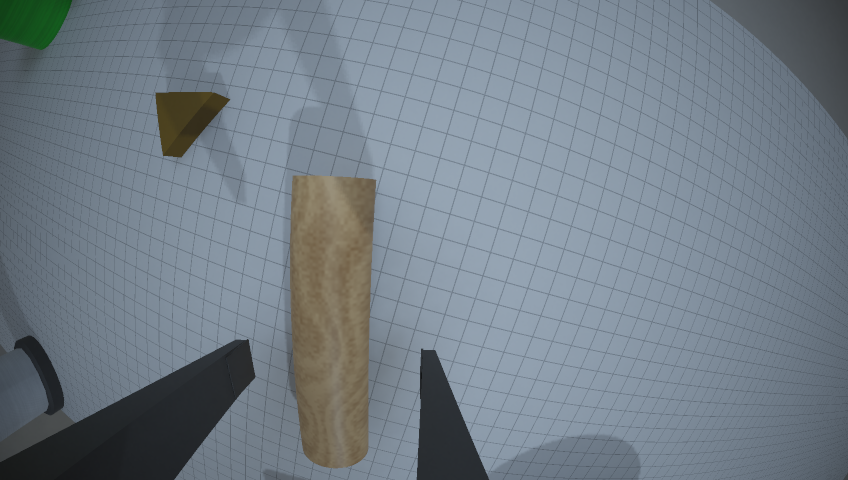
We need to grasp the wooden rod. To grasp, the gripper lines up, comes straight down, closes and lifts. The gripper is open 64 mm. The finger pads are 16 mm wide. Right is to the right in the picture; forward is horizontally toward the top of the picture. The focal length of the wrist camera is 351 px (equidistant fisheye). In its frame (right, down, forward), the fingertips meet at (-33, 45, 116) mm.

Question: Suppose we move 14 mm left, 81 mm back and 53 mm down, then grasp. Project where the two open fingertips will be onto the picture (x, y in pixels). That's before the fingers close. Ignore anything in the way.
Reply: (294, 434) and (399, 443)

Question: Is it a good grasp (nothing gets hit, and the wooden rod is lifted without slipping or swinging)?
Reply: Yes.
